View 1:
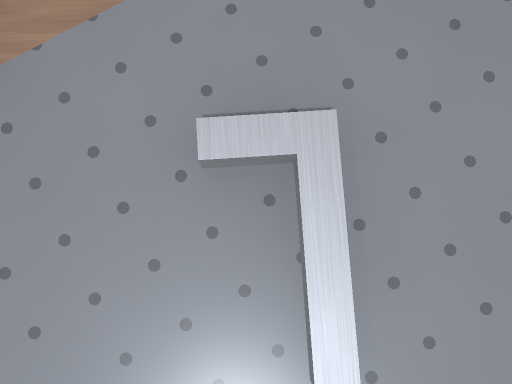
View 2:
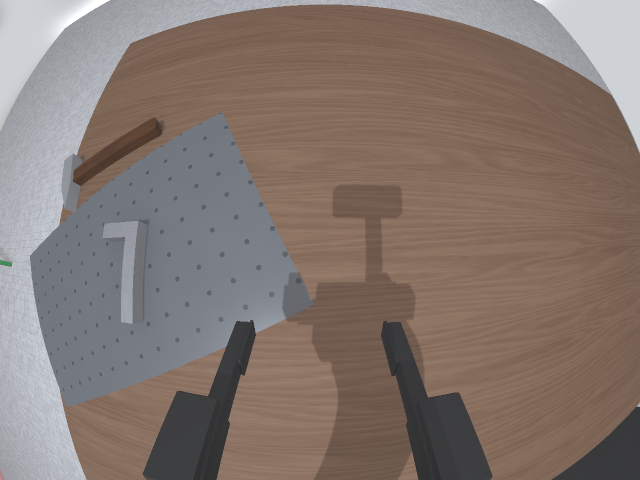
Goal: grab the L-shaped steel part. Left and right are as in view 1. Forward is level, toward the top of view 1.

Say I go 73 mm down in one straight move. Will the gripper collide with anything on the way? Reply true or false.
false
